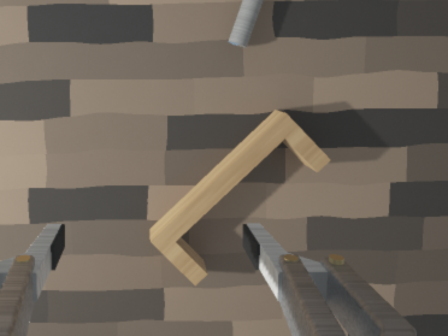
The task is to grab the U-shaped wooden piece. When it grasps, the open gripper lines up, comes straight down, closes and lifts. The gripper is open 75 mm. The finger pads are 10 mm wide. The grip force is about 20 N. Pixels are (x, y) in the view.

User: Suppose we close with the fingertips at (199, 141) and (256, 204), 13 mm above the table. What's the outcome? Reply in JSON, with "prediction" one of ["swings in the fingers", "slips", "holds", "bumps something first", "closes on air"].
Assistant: {"prediction": "holds"}
